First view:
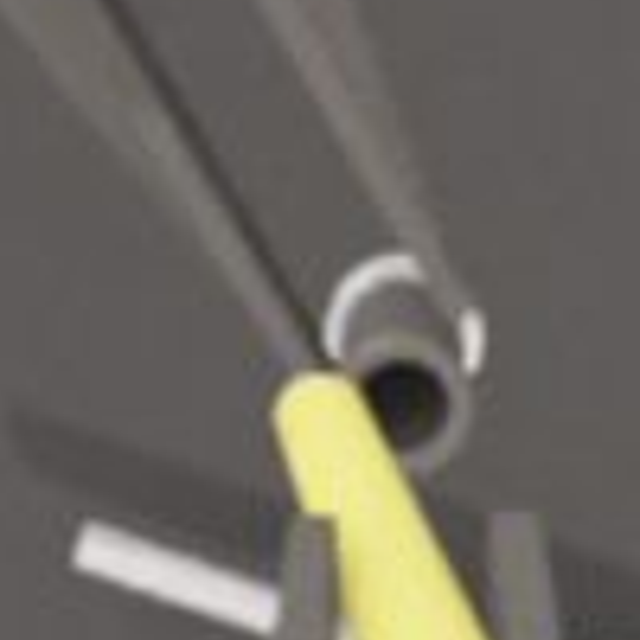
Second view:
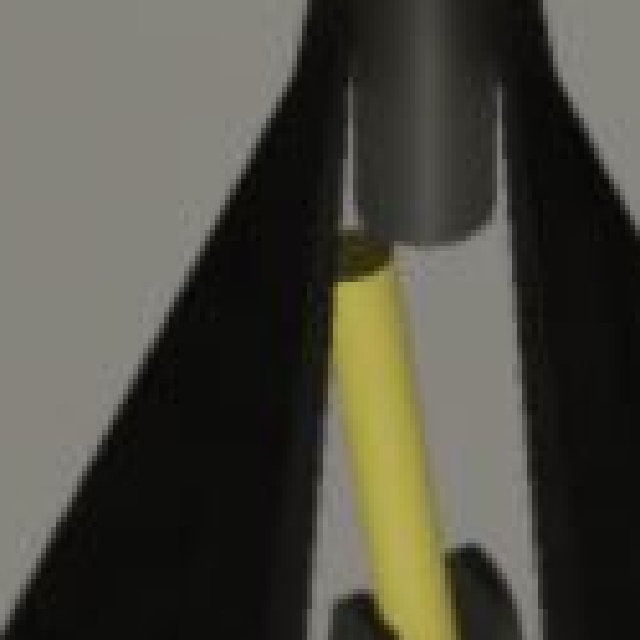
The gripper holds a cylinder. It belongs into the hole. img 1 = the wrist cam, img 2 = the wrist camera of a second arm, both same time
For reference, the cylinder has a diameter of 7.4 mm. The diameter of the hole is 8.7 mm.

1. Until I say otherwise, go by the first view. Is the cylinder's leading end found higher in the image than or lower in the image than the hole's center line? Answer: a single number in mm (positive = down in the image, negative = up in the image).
0.4
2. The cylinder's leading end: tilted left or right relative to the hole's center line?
Left
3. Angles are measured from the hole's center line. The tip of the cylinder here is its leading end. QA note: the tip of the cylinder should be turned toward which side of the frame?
Right
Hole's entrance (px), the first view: [401, 405]
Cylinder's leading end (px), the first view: [320, 417]
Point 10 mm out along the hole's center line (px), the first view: [401, 432]
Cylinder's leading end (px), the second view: [353, 253]
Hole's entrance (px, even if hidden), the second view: [424, 209]
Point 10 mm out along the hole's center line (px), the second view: [424, 301]
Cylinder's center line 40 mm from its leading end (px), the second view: [408, 567]
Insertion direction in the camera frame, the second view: [0.00, -0.91, -0.42]
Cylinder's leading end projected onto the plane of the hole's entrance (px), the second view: [352, 229]
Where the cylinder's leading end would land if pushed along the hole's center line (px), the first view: [321, 410]
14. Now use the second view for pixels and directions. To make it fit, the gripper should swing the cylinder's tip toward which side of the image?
Right
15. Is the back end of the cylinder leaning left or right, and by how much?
Right, 6.8°
